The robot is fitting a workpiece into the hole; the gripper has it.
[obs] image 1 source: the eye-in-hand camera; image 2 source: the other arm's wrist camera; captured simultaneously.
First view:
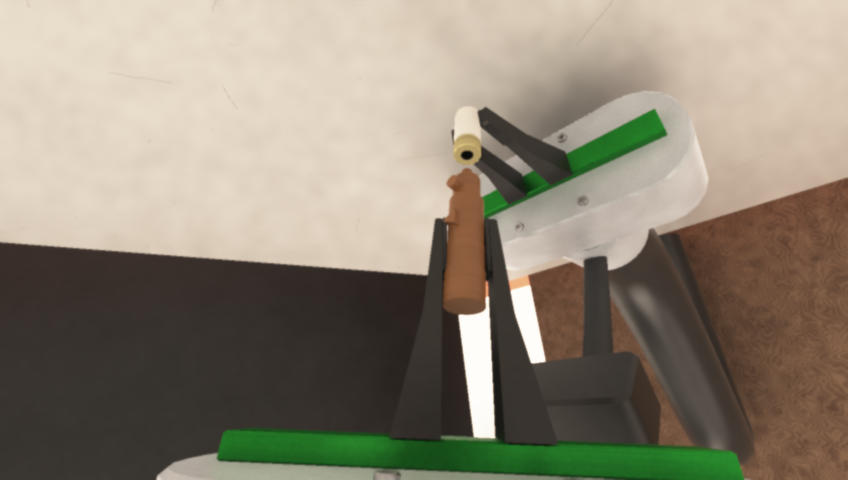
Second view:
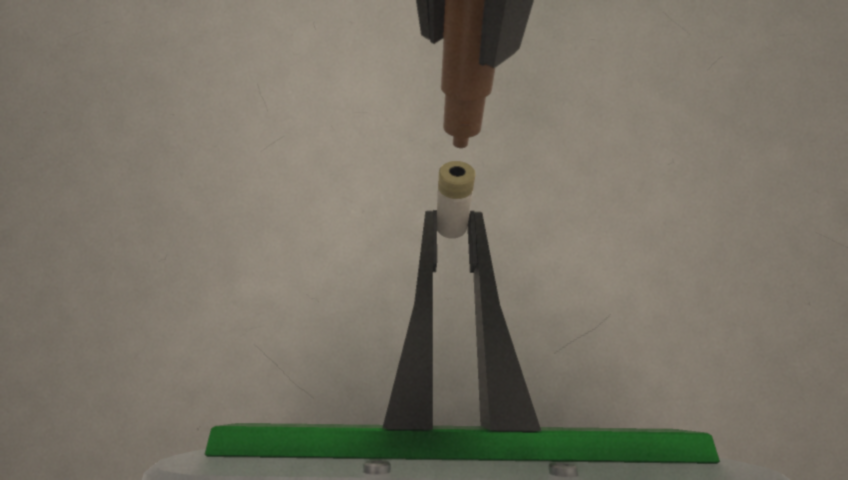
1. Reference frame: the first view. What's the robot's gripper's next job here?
It's lined up and straight, so slide it straight in.
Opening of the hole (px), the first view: (467, 155)
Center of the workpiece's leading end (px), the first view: (466, 172)
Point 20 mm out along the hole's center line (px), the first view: (466, 195)
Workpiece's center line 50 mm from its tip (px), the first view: (464, 301)
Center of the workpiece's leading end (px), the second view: (460, 143)
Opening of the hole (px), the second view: (457, 171)
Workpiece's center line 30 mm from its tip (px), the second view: (474, 6)
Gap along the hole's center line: 8.8 mm
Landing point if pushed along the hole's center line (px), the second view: (457, 171)
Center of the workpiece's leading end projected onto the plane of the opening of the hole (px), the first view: (467, 155)
